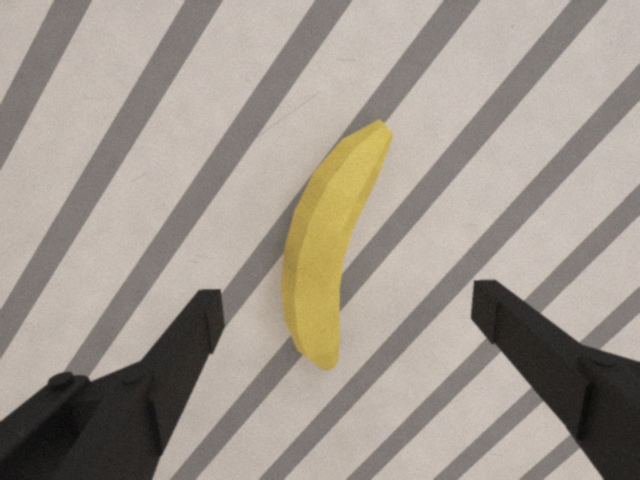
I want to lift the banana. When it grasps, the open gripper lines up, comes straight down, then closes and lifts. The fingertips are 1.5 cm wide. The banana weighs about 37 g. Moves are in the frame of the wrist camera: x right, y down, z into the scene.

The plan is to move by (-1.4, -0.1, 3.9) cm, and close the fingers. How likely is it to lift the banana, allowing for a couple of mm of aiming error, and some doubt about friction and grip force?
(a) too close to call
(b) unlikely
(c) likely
c
